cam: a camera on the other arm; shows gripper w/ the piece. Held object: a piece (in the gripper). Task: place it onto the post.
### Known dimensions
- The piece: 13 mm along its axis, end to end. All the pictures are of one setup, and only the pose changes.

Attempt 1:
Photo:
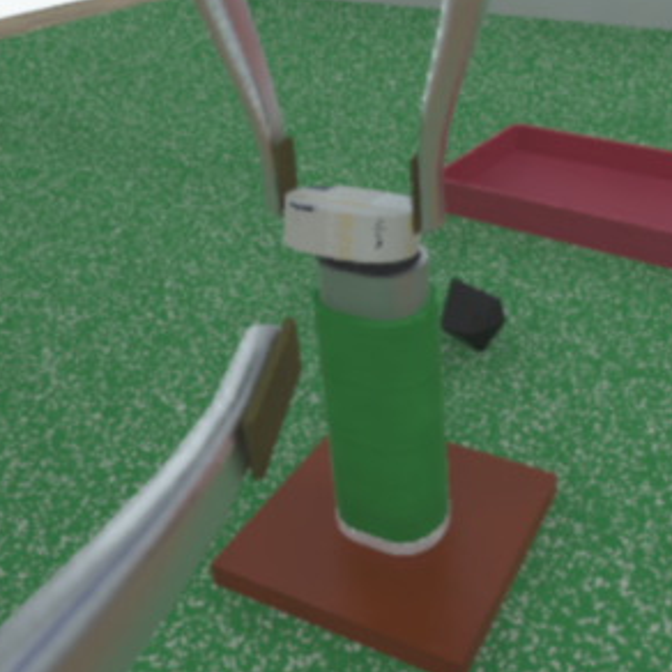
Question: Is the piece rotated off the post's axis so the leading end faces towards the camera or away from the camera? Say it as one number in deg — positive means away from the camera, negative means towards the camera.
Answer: -11.0

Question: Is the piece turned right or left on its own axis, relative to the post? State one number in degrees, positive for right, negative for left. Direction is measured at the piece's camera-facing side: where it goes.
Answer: 8.3

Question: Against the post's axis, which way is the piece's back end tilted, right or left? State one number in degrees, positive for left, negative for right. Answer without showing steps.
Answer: -8.3
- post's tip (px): (372, 254)
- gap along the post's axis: 3.8 mm

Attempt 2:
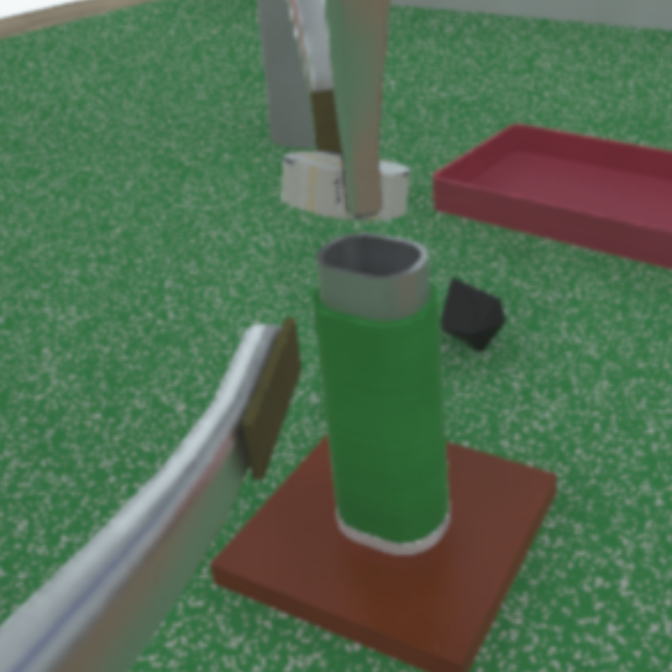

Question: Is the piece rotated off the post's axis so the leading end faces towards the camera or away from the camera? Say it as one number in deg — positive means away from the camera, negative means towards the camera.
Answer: -13.7

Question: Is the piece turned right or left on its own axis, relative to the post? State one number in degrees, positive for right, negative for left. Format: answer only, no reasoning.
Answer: -18.9

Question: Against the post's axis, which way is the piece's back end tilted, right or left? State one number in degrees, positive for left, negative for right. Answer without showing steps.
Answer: -9.5

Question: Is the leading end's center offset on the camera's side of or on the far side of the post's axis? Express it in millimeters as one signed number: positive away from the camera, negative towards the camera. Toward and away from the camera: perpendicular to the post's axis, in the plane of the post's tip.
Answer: 10.2
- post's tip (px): (372, 254)
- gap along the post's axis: 11.6 mm

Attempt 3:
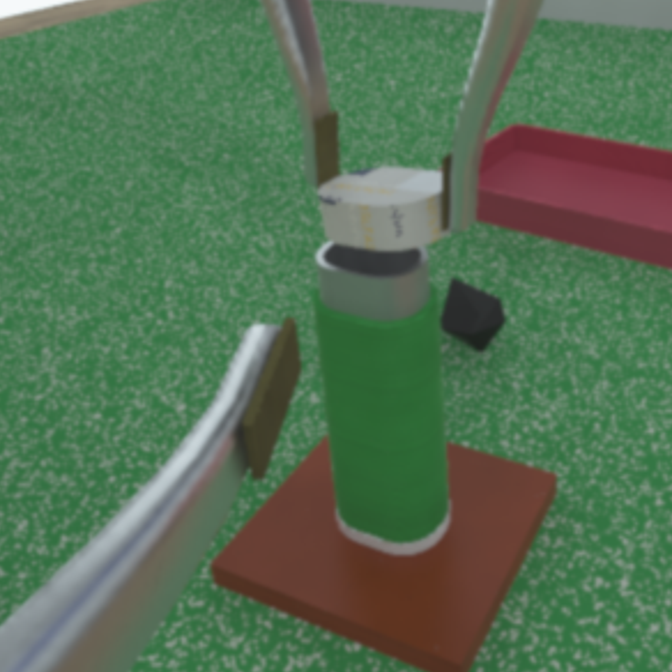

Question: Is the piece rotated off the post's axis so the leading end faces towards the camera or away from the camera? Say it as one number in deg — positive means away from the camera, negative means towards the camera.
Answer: -5.9

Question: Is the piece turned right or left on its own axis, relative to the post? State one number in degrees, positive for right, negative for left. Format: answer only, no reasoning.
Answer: -6.2

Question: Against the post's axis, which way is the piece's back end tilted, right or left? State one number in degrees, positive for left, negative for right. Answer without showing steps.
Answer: 3.8
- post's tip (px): (372, 254)
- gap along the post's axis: 8.4 mm

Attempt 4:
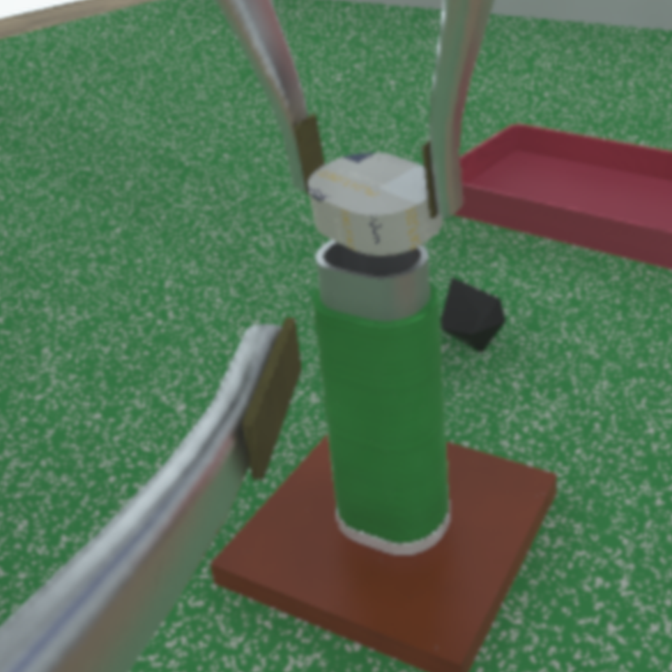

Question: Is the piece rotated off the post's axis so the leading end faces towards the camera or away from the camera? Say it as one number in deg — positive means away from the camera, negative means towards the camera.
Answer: 5.3

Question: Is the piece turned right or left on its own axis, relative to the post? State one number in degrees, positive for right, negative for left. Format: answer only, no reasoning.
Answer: -15.1

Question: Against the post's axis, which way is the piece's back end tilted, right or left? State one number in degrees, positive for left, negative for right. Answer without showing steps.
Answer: 3.4

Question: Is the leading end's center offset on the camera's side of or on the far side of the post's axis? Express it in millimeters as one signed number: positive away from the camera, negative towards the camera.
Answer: 3.7
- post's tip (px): (372, 254)
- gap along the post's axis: 8.9 mm

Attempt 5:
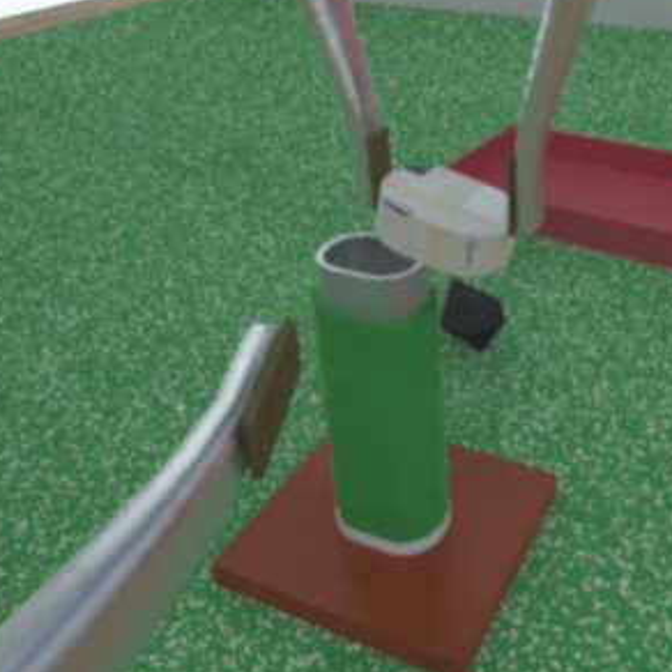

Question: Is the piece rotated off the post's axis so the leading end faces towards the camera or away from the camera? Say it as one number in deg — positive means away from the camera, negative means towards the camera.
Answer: 6.1

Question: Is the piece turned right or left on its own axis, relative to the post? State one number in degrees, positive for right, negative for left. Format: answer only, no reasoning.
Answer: 0.0

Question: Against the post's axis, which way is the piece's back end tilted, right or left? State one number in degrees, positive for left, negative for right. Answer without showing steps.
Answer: -11.8

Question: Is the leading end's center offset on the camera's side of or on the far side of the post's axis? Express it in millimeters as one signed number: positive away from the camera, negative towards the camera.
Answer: -8.2
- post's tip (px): (372, 254)
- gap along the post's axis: 7.8 mm

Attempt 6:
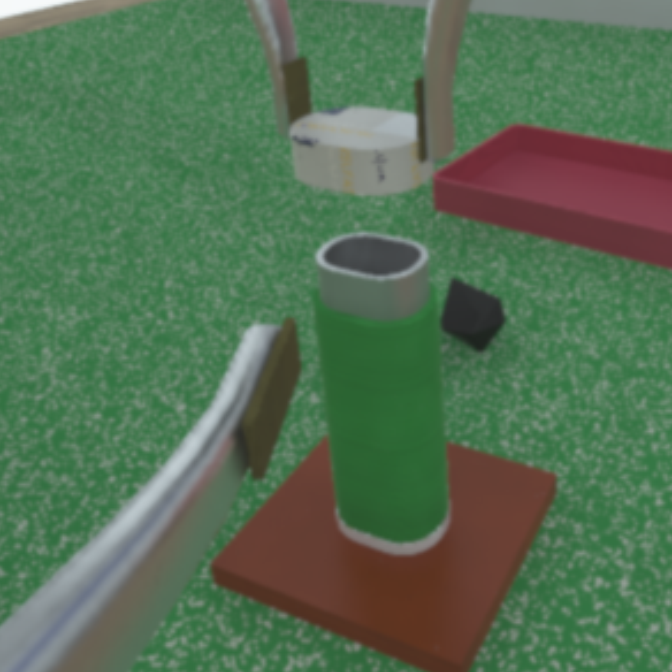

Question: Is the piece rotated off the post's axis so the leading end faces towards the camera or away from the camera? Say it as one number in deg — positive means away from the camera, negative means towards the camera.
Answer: 0.0

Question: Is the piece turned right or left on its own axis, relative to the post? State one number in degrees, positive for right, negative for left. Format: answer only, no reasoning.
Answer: 0.0

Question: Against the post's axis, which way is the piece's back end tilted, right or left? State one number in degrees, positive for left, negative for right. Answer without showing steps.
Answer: 0.0

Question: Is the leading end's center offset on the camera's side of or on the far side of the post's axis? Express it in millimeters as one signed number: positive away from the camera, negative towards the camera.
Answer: 0.0
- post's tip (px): (372, 254)
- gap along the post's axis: 26.4 mm

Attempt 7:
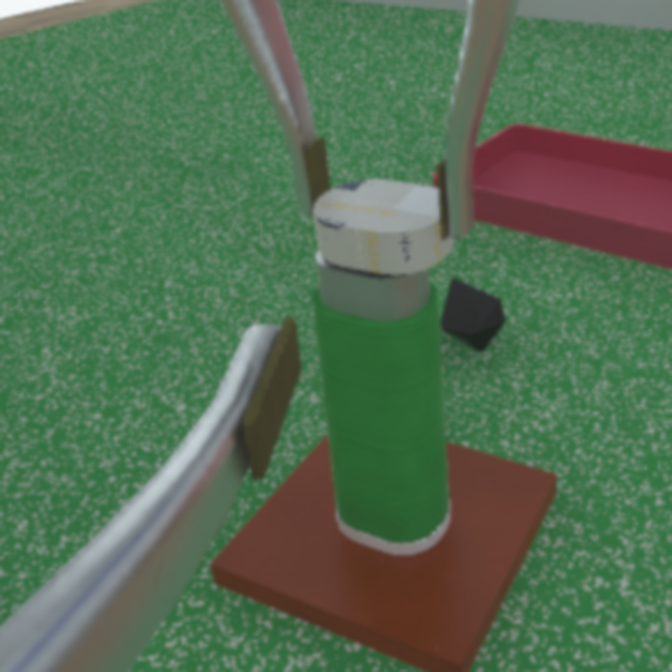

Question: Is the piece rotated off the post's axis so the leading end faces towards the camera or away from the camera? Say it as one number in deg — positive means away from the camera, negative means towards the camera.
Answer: 1.5

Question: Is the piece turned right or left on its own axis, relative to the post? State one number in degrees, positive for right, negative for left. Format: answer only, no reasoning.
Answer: 3.5

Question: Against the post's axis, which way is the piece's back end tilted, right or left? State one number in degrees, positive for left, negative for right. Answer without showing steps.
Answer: 1.0

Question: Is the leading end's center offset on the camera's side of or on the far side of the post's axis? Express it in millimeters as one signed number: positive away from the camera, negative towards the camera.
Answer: -0.9
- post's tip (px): (372, 254)
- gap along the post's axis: 3.3 mm
